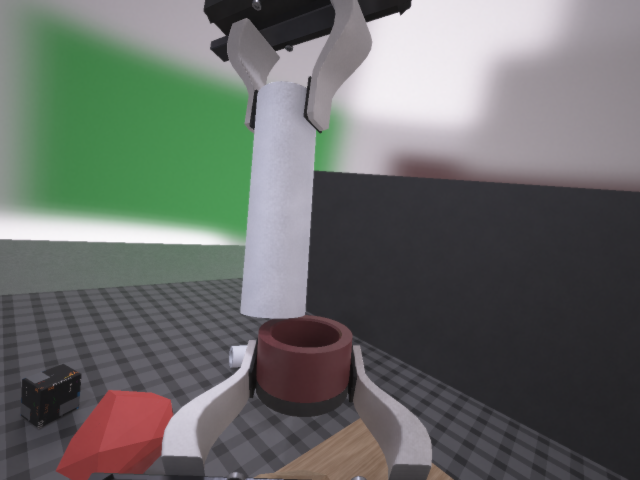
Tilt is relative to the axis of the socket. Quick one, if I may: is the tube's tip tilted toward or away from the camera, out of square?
Toward
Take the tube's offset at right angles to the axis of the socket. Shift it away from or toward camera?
Toward
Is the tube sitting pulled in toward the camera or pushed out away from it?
Pushed out away from the camera, 9.9 mm.
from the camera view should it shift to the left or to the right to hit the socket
to the right
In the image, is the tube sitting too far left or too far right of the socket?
Left
